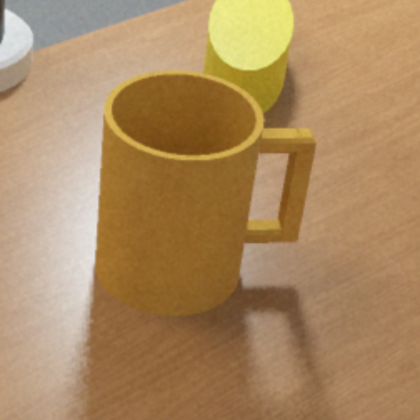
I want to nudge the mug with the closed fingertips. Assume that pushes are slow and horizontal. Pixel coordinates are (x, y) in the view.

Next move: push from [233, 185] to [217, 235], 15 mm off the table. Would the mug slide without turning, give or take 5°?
No.
